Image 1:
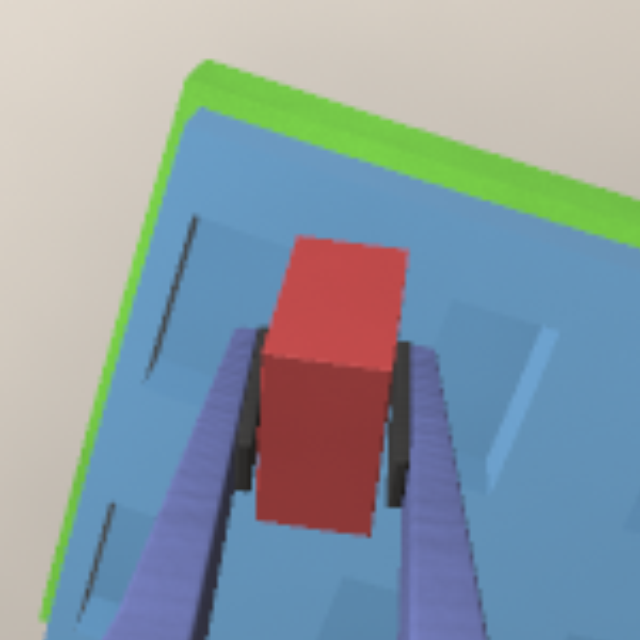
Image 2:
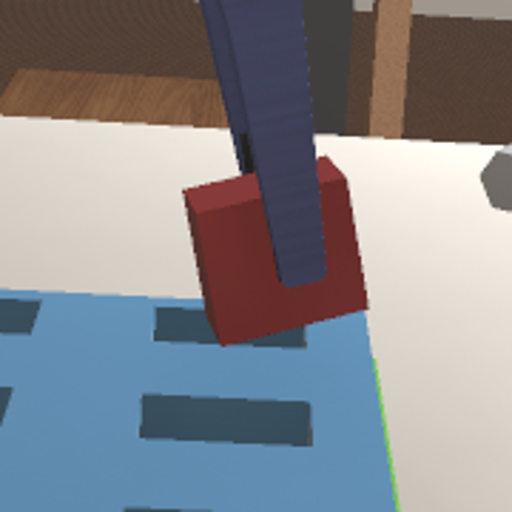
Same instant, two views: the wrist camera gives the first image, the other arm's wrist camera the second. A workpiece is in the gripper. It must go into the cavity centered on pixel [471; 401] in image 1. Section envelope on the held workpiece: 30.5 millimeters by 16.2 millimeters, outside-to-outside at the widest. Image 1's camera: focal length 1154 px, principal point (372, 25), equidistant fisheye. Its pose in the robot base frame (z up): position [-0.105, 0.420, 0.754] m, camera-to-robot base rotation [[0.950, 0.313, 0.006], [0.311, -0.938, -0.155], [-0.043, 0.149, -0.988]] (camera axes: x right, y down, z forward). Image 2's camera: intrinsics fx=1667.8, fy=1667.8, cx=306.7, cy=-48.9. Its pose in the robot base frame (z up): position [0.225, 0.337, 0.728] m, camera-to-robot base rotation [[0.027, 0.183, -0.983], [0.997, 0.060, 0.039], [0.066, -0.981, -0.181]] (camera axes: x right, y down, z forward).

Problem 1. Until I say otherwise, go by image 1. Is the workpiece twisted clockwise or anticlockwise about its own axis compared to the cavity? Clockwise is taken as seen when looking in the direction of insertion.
Anticlockwise
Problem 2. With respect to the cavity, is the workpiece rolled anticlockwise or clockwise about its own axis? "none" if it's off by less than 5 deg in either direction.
Anticlockwise
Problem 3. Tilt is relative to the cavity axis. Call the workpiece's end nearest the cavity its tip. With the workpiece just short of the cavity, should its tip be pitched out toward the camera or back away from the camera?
Back away from the camera
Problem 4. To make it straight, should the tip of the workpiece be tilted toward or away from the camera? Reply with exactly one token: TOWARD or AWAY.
AWAY
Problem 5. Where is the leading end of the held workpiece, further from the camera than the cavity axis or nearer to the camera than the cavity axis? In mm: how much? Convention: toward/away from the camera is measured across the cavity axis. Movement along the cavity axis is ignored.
18.1 mm nearer
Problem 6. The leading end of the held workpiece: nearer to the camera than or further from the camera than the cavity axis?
Nearer
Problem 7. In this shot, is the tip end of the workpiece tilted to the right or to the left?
It's tilted to the right.
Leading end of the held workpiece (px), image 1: (345, 326)
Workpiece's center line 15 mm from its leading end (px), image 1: (332, 389)
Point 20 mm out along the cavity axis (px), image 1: (476, 462)
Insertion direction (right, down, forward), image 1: [0.04, -0.15, 0.99]
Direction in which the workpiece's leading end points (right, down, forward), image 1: [0.10, -0.36, 0.93]
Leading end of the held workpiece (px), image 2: (286, 313)
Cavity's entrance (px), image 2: (225, 419)
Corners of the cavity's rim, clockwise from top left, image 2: (141, 393), (310, 402), (313, 446), (134, 438)
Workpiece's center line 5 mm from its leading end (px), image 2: (282, 290)
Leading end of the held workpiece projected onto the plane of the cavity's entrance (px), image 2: (283, 366)
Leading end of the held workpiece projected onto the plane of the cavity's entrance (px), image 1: (349, 298)
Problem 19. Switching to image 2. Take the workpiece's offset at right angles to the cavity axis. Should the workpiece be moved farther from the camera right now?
No
